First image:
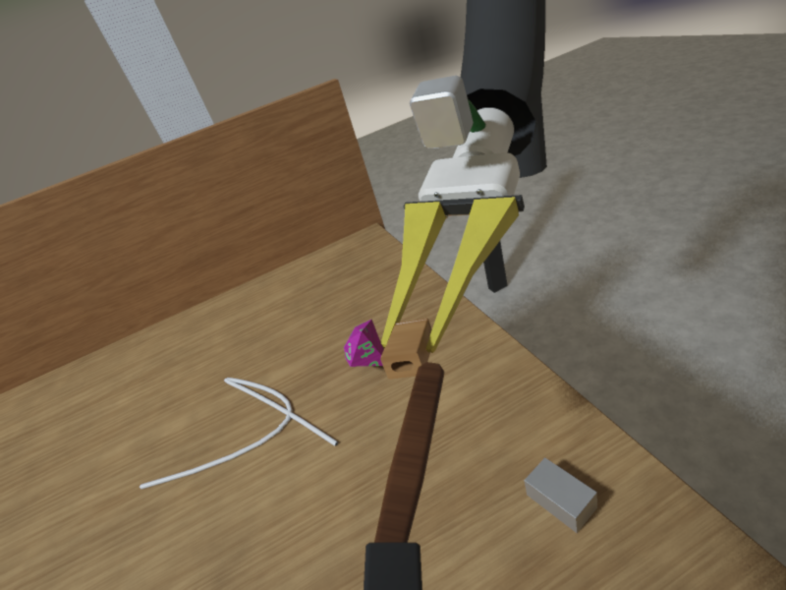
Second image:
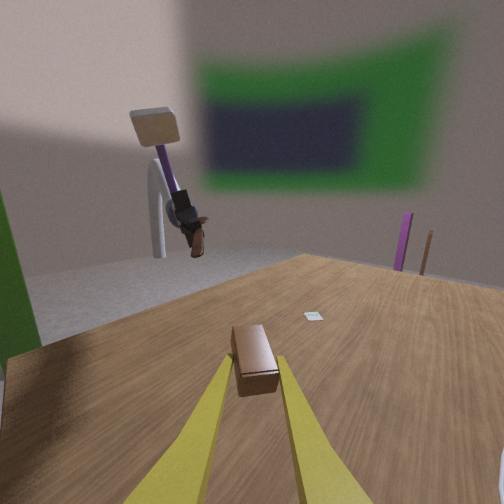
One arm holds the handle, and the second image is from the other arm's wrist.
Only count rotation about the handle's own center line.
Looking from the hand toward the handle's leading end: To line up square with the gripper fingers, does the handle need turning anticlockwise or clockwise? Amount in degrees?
0°
